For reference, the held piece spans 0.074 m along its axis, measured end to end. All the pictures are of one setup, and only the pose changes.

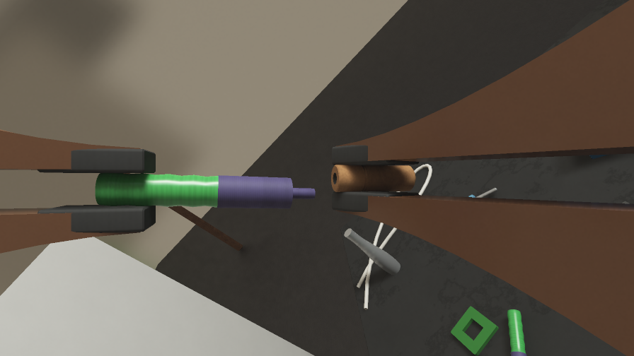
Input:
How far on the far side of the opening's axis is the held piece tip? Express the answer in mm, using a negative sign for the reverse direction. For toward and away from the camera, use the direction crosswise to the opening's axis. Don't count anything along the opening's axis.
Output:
-0.1
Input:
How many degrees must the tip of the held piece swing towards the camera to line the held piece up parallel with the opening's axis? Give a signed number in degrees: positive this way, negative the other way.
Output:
+2
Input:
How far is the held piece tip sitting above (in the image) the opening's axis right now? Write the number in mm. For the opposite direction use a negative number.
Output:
-6.1
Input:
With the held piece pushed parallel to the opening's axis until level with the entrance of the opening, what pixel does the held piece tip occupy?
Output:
[335, 193]

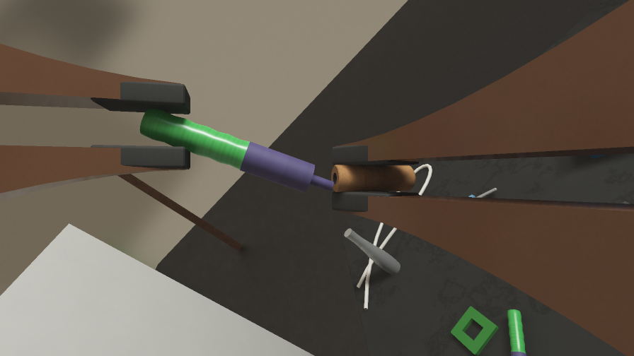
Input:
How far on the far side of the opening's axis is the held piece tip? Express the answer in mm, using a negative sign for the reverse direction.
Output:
+1.4
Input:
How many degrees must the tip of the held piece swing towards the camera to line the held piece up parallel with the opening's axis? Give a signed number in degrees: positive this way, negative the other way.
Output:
-4
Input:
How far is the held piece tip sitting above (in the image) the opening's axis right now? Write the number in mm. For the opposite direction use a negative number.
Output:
-3.3
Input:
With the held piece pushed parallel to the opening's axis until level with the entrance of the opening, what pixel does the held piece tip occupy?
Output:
[333, 186]

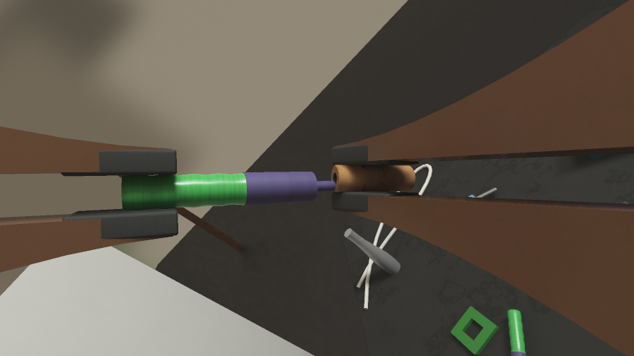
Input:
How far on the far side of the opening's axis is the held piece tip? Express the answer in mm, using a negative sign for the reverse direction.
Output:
+0.7
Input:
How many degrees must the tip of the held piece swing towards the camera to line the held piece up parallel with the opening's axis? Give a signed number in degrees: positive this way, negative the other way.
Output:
+10
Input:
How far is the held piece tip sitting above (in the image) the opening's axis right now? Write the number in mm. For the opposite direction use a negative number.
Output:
-3.0
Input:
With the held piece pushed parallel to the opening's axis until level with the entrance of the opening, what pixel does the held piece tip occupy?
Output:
[334, 185]
